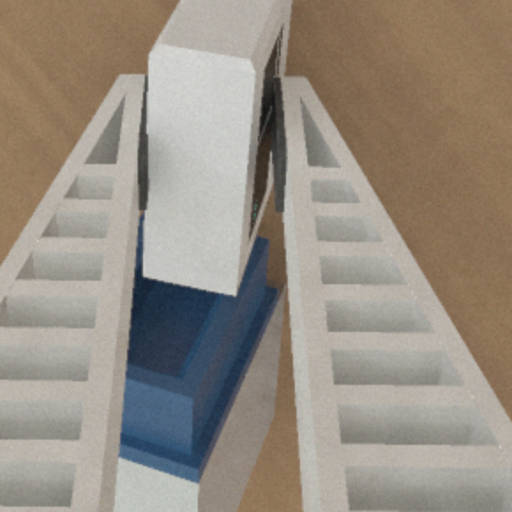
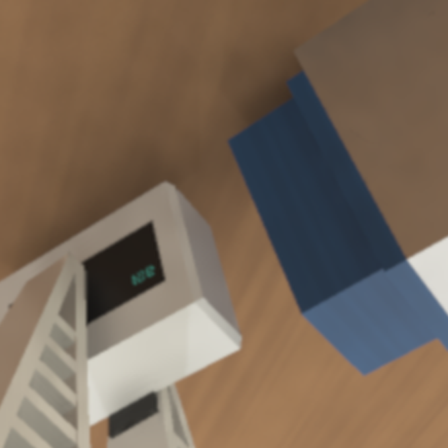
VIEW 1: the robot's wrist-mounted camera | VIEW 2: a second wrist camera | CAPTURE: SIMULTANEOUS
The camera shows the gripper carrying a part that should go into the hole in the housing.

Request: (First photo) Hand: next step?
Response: Turn the part 6 degrees clockwise, as seen from its rear end. Move the part 7 mm left and 2 mm toward the camera. Then slide it straight in.
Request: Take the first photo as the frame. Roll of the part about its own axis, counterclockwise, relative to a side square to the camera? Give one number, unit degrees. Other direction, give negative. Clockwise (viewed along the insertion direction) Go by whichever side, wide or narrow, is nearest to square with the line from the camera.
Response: -11
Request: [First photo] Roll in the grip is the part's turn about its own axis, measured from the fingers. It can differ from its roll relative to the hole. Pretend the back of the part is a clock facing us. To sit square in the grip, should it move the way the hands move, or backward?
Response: It should move backward, 13°.
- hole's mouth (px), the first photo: (167, 293)
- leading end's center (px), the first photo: (211, 231)
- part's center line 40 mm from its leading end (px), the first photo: (226, 15)
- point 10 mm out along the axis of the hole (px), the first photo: (167, 248)
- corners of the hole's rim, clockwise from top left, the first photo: (159, 226), (238, 248), (176, 370), (87, 343)
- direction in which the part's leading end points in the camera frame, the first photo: [-0.05, 0.85, 0.52]
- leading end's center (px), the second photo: (206, 258)
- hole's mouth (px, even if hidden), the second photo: (293, 255)
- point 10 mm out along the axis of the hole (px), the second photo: (242, 285)
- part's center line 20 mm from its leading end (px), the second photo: (110, 313)
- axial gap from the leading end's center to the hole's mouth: 12 mm
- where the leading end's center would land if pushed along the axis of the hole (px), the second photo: (269, 220)
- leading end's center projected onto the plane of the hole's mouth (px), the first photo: (209, 287)
